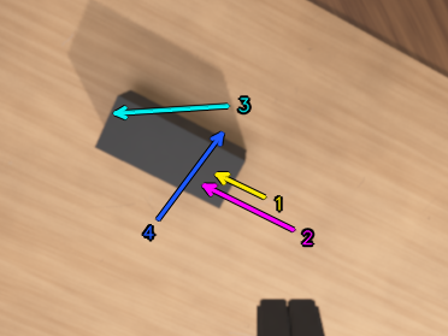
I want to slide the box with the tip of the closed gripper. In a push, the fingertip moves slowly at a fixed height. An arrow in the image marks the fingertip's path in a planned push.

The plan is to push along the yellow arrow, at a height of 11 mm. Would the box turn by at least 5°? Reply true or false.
false
